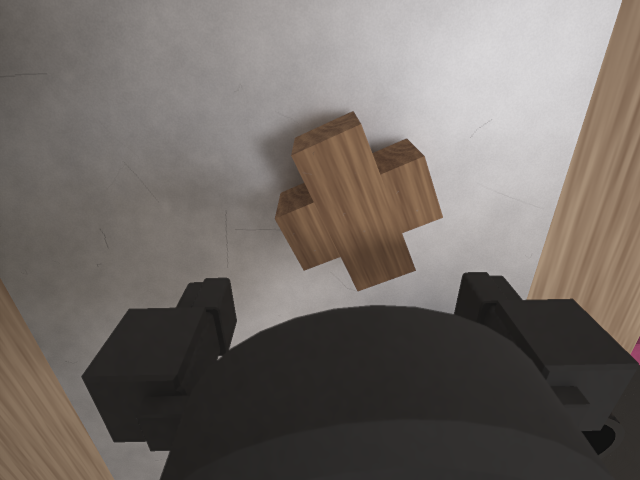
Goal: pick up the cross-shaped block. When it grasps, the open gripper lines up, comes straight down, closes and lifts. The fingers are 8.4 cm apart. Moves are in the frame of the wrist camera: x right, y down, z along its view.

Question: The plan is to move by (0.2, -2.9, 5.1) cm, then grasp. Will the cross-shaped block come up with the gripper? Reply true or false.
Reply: true

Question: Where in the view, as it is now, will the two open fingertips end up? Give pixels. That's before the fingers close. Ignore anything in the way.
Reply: (261, 227) and (423, 223)

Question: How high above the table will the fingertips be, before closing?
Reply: 0.6 cm
